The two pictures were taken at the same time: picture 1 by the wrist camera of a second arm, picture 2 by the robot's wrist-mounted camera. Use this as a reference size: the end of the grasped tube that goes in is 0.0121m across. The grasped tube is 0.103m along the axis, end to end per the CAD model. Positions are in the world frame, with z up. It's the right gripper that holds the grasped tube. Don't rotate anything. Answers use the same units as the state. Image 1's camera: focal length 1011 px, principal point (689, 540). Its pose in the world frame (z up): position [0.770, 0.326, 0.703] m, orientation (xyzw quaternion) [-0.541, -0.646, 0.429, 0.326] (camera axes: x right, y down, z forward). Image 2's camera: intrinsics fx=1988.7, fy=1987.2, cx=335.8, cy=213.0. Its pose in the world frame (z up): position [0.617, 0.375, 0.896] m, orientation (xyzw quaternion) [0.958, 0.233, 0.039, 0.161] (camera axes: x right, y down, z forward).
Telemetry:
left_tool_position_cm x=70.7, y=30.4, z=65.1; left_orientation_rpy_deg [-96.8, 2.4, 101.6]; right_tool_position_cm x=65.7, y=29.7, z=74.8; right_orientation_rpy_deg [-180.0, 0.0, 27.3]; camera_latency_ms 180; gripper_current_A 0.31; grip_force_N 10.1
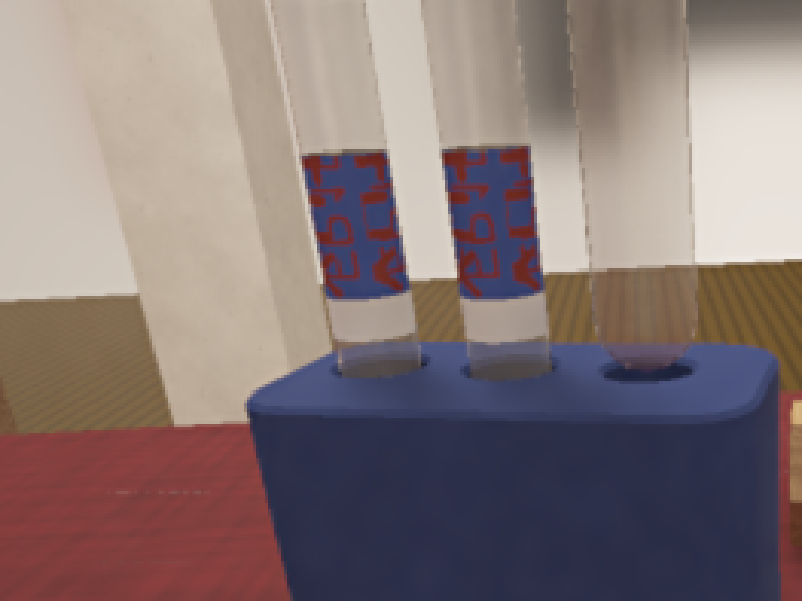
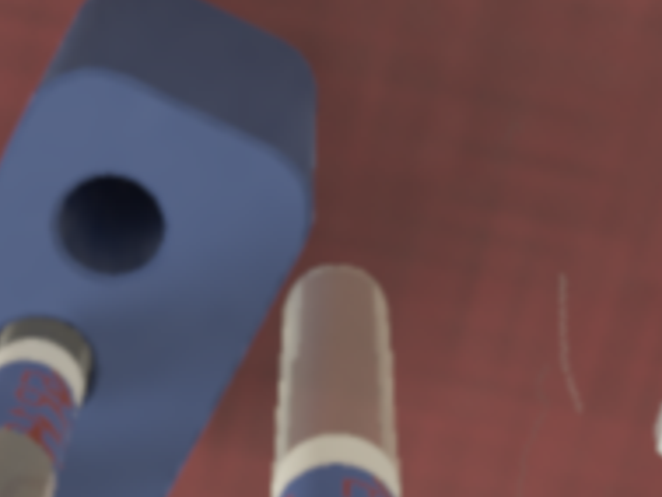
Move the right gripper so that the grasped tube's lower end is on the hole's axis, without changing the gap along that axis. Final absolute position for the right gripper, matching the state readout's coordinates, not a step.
x=62.9, y=29.0, z=74.8
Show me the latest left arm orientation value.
[-96.8, 2.4, 101.6]
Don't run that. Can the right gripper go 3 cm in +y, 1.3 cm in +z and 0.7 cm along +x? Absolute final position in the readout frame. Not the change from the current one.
x=66.4, y=32.7, z=76.1
